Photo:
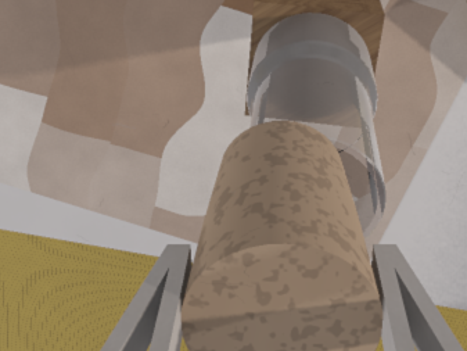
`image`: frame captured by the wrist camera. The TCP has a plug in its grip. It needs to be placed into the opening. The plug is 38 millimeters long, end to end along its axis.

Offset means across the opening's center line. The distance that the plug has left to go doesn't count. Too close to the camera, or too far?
Too close.
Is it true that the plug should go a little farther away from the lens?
Yes
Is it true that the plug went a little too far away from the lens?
No
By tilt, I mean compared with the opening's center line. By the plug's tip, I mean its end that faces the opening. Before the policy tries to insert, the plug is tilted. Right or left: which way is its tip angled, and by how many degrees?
Left, 3.0 degrees
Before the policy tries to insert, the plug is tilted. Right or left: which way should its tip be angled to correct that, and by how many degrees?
Right, 3.0 degrees
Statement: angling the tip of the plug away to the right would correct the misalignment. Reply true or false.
true
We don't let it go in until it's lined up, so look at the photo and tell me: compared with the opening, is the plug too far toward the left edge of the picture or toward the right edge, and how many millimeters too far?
Toward the left edge, 7 mm
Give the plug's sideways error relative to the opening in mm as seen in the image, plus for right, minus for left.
-7 mm
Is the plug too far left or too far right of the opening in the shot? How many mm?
Left, 7 mm
